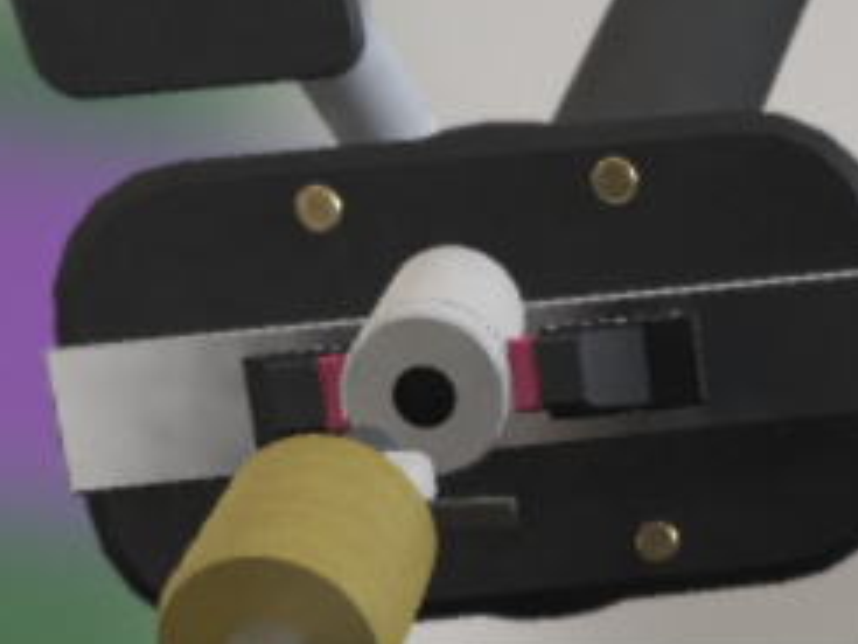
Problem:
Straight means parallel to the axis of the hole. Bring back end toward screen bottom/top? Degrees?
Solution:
Toward screen top, 8°
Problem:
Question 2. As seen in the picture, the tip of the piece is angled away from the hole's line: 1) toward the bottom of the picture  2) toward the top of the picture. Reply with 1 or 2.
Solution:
2
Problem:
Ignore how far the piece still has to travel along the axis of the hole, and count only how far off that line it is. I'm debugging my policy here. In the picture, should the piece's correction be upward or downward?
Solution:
Upward
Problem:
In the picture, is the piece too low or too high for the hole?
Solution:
It's too low in the picture.
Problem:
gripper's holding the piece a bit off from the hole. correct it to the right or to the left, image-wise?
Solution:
to the right
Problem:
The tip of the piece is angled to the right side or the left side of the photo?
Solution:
It is angled to the right side.
